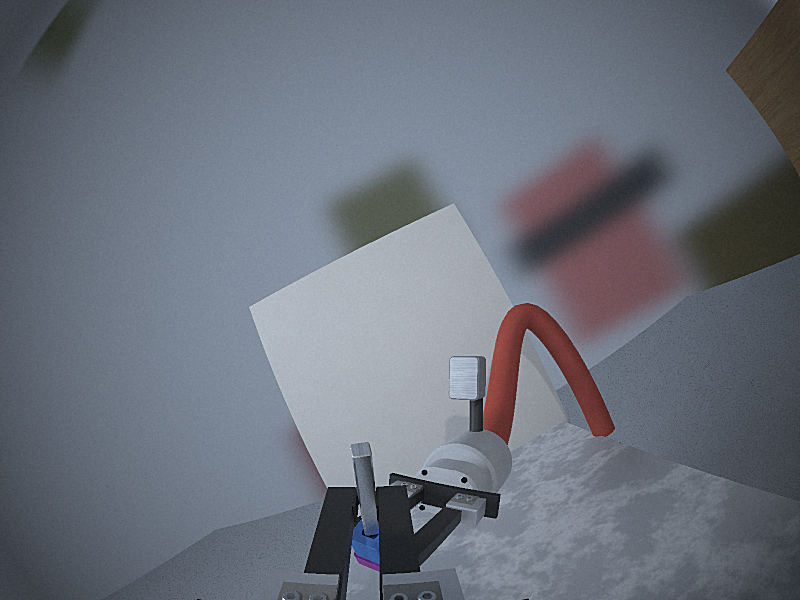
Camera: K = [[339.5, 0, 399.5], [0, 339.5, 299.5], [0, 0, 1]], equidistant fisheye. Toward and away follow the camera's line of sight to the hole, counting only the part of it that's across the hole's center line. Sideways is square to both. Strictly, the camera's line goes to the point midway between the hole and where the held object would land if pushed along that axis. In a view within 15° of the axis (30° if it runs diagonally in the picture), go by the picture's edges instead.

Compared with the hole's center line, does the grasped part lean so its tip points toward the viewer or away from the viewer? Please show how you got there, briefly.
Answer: Tip at (371, 529)
50 mm back along its center line: (363, 474)
If it were straight, that would be at (346, 467)
The difference has a component of 10.6 px toward the viewer
At about 1.41 px/mm, that's 10.6 / 1.41 = 7.5 mm
Its tail end leans asin(7.5 / 50) = 9° that way, so its tip points away from the viewer
Answer: away
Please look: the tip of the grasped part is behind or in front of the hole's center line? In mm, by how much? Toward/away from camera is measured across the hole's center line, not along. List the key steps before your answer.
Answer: Tip at (371, 529), hole at (372, 530)
Gap along the axis ≈ 1.4 mm
Pushed straight in, it lands at (372, 530)
Its miss has a component of 0.1 px away from the viewer
Scale that way ≈ 1.35 px/mm
Offset = 0.1 / 1.35 = 0.1 mm
Answer: behind, 0.1 mm
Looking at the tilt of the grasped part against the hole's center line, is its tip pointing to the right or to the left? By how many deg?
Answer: left, 7°
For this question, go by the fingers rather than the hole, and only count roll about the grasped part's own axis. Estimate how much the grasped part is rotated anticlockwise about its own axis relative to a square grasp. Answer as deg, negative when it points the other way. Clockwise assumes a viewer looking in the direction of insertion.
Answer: 10
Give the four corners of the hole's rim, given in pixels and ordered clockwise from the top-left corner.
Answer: (369, 522), (383, 527), (374, 539), (360, 533)
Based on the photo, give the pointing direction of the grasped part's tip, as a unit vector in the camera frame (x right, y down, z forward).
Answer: [0.01, 0.93, 0.36]
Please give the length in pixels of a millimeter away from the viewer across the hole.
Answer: 1.4
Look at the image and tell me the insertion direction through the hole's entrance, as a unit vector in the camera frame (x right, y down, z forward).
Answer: [0.19, 0.95, 0.26]
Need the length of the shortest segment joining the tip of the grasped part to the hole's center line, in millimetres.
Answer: 0.2 mm
